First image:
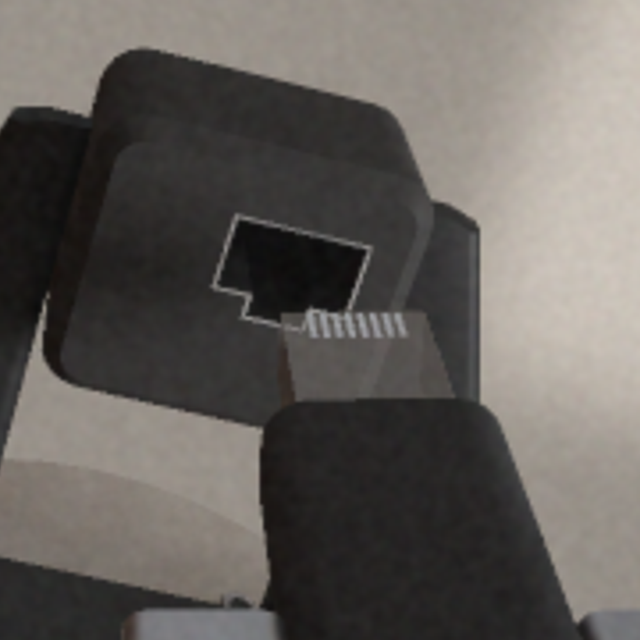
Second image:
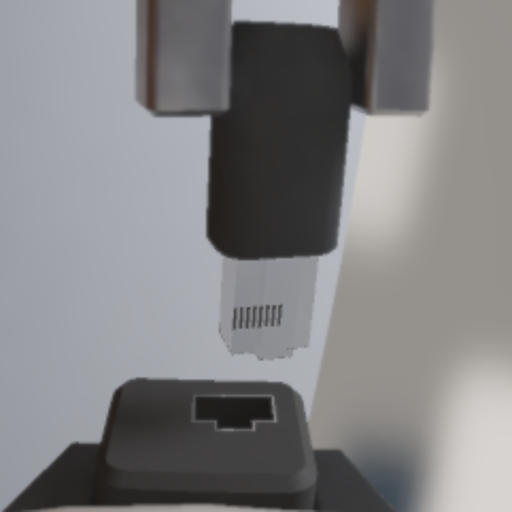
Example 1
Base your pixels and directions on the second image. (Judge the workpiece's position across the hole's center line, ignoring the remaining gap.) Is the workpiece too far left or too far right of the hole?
right
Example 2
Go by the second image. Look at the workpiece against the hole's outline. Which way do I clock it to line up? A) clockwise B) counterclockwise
A
